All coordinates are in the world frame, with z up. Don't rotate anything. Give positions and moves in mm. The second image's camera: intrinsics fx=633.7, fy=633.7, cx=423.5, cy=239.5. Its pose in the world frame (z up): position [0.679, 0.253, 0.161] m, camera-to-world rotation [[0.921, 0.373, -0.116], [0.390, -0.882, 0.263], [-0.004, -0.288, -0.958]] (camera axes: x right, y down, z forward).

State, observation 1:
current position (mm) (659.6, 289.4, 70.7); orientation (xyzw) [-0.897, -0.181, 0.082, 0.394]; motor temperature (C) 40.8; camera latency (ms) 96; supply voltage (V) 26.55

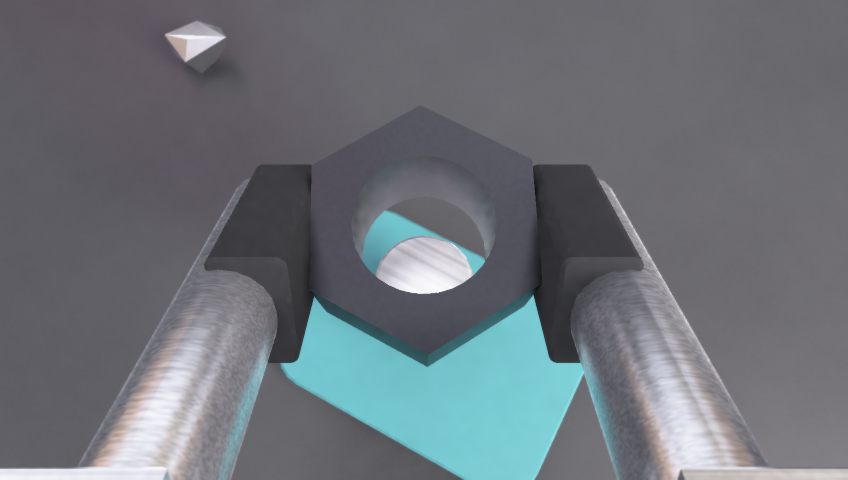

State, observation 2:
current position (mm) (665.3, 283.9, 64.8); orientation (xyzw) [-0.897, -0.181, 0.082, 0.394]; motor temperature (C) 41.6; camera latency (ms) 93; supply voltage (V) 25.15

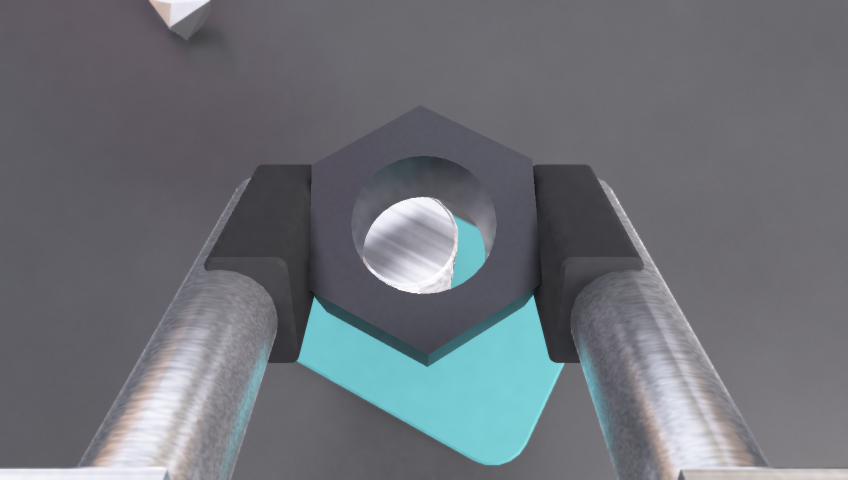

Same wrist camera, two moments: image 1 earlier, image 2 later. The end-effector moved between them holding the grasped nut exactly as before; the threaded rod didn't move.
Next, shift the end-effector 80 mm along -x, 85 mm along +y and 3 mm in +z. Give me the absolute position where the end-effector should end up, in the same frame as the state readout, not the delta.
(585.3, 368.9, 67.8)
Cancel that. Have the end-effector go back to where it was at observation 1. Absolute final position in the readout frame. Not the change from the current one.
(659.6, 289.4, 70.7)
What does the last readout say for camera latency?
93 ms
